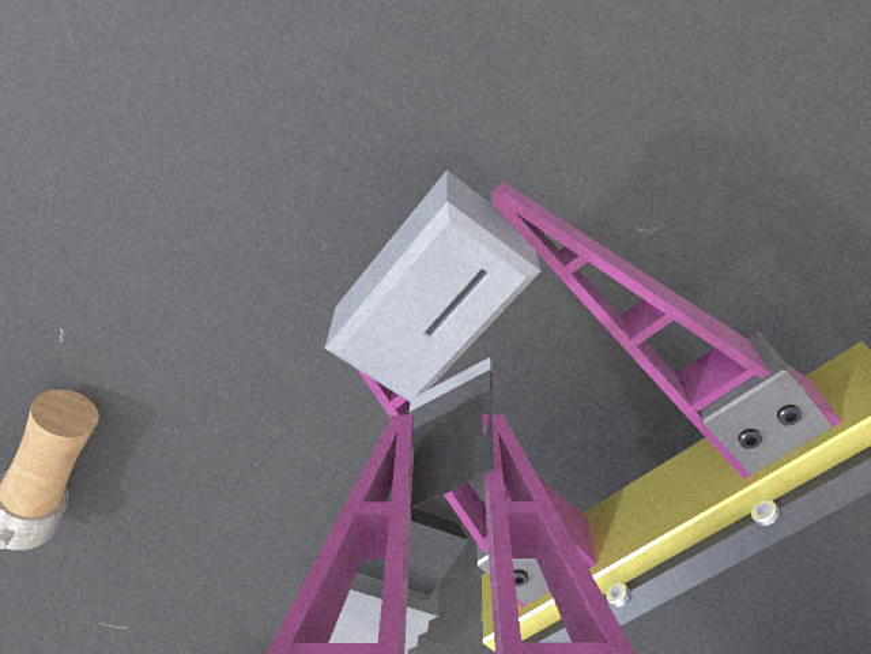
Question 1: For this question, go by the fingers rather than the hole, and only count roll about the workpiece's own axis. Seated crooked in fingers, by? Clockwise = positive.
-31.5°
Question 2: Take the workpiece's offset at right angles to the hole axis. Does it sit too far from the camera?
Yes.
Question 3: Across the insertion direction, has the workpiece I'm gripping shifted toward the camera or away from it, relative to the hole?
It has shifted away from the camera.
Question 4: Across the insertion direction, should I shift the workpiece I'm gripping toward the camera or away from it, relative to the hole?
I should shift it toward the camera.
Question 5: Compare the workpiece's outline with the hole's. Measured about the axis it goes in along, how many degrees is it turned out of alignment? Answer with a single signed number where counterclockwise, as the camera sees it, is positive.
-19.4 degrees
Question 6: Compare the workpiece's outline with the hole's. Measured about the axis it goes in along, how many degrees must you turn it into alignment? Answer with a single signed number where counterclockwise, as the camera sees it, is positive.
+19.4 degrees
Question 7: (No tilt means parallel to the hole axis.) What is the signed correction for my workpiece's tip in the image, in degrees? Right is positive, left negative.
-3.0°
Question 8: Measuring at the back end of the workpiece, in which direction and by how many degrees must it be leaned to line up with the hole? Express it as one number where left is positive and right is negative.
-3.0°
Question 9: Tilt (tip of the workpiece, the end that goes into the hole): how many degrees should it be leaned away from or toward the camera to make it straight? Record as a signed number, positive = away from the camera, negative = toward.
-6.8°
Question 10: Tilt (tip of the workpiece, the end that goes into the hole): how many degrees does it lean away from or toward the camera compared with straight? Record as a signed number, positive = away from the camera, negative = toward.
6.8°
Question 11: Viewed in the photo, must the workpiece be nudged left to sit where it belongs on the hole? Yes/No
No
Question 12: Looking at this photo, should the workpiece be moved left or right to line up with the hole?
It should be moved right.
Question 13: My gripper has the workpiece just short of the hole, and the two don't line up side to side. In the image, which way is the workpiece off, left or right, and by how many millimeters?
Left, 1.0 mm
